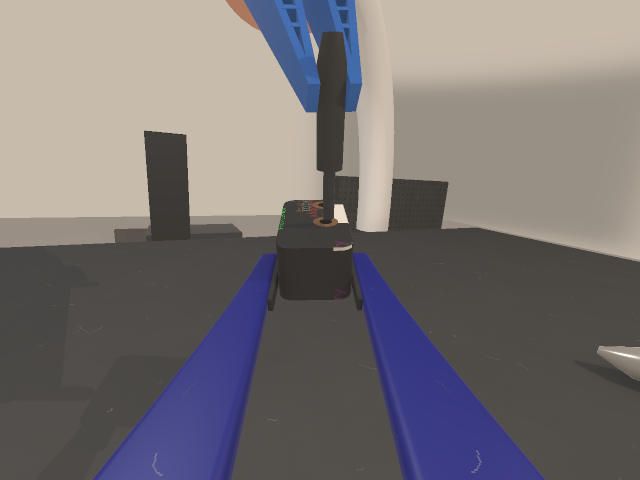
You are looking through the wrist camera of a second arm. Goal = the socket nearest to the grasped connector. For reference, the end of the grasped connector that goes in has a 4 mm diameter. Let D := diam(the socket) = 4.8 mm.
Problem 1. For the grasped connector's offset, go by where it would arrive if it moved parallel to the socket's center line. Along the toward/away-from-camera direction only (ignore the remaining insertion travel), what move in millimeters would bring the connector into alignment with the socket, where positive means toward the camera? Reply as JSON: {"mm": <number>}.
{"mm": -3.3}

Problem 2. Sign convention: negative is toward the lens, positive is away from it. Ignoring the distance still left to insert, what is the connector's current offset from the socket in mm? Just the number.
-3.3

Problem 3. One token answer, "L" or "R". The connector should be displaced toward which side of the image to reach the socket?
L

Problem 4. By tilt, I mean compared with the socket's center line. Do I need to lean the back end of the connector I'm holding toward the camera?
No.

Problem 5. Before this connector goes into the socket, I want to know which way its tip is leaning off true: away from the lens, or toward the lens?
Away from the lens
